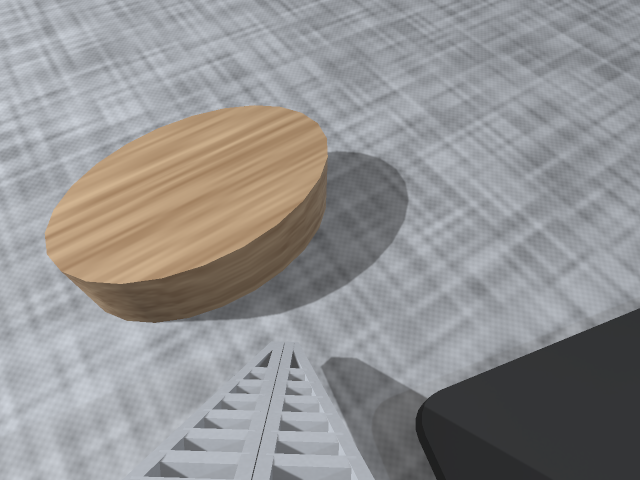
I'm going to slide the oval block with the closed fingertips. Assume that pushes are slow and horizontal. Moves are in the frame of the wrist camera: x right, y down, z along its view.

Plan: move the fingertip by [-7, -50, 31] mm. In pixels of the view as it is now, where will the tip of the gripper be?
[273, 188]

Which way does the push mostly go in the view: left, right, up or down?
up

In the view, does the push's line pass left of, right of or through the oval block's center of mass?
Right of it

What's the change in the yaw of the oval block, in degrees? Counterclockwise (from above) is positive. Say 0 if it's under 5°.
29
